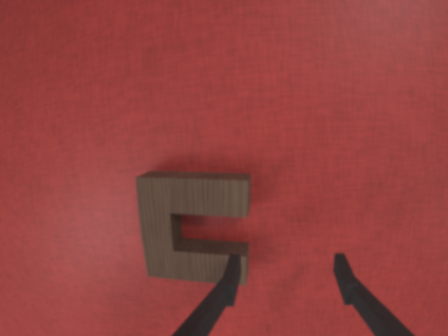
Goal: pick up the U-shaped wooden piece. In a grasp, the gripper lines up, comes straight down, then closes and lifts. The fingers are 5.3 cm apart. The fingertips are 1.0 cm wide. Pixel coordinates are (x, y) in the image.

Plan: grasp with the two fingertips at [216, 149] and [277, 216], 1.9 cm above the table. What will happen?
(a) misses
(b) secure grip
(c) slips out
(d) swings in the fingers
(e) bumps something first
c
